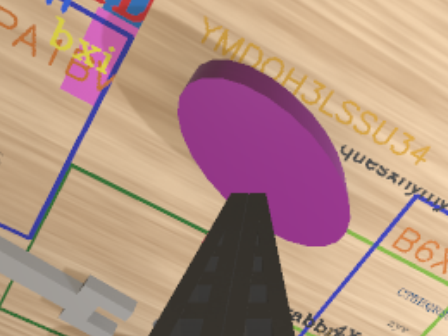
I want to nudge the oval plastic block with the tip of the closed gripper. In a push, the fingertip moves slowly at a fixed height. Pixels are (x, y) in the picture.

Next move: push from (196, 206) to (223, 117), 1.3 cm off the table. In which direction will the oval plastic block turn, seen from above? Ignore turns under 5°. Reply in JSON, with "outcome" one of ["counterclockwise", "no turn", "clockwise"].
{"outcome": "clockwise"}
